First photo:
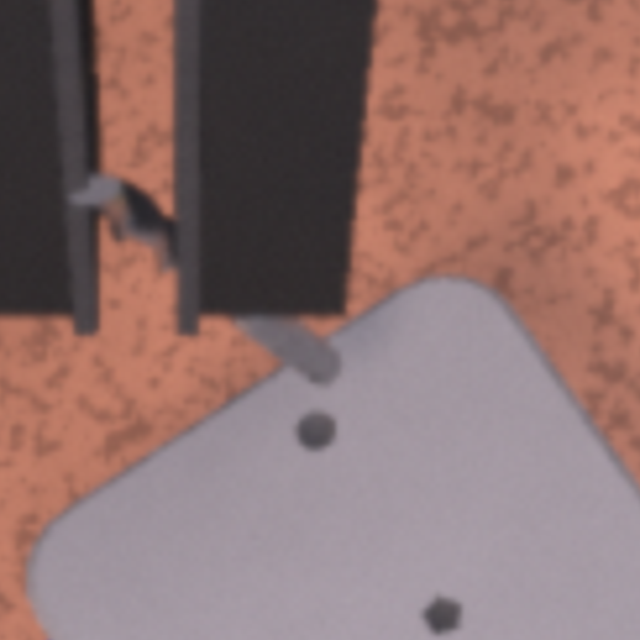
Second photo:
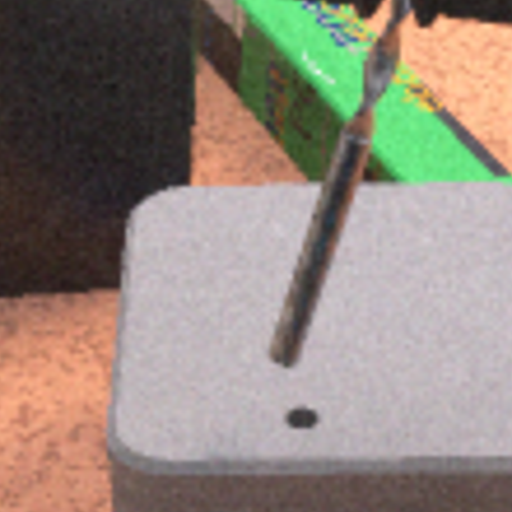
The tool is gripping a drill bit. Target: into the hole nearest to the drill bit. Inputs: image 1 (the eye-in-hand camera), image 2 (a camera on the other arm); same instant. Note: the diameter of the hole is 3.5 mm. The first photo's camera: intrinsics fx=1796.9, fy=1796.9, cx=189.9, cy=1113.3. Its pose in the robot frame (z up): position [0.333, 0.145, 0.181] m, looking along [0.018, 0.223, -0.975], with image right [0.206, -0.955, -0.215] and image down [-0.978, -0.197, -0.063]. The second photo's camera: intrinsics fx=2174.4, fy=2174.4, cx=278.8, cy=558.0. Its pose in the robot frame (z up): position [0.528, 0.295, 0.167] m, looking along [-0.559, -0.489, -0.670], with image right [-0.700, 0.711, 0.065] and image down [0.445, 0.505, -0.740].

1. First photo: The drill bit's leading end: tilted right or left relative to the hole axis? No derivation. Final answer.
right

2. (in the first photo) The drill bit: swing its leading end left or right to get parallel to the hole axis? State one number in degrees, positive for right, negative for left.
-12

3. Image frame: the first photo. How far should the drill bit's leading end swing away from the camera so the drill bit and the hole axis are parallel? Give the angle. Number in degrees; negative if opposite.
-17
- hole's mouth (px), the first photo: [316, 430]
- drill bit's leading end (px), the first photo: [324, 365]
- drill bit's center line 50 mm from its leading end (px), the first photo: [122, 211]
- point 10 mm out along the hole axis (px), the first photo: [307, 371]
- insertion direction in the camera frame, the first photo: [0.14, 0.11, 0.98]
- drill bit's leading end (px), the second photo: [282, 360]
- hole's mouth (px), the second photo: [301, 418]
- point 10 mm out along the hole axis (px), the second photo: [300, 338]
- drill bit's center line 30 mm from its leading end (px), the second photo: [375, 79]
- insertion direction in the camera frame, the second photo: [0.02, 0.74, 0.67]
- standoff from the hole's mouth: 8 mm
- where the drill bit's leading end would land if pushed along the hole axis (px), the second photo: [283, 422]
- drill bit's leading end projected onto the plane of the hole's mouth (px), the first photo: [330, 412]

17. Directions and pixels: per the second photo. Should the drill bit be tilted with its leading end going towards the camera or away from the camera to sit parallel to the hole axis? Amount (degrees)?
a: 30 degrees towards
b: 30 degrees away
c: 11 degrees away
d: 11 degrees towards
c

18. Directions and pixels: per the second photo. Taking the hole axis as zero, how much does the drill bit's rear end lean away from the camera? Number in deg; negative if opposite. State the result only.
11
